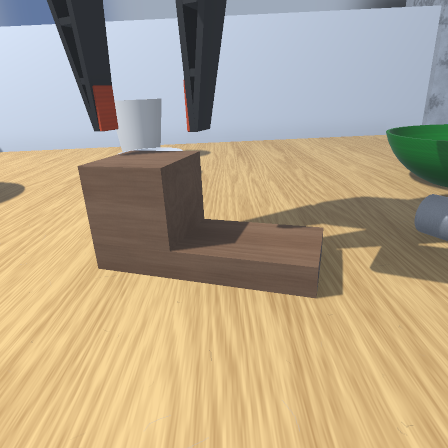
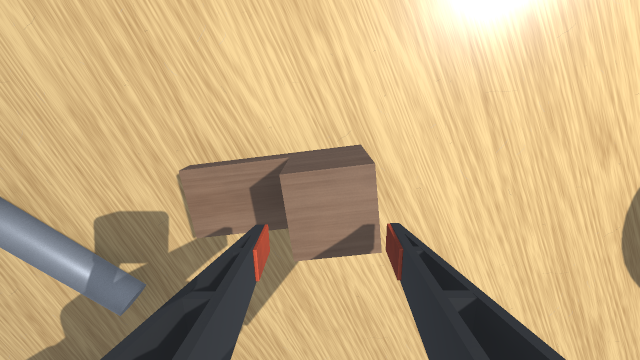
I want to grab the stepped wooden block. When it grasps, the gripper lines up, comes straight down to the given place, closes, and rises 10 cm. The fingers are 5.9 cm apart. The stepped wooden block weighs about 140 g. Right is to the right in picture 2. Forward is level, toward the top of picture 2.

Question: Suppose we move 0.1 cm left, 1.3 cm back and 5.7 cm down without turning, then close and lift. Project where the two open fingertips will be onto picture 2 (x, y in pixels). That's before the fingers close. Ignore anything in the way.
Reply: (283, 216) and (366, 215)

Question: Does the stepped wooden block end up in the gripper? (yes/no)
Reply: no

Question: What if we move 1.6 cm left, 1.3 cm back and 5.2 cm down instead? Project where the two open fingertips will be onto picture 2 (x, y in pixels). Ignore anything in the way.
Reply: (261, 219) and (346, 218)

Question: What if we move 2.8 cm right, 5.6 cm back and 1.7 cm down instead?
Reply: (324, 308) and (420, 308)

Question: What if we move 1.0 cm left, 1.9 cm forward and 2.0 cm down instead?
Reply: (257, 189) and (363, 187)

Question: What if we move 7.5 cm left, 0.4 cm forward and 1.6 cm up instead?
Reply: (98, 244) and (226, 243)

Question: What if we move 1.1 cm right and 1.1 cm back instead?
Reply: (292, 256) and (407, 255)

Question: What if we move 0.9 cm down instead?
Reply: (272, 230) and (382, 229)
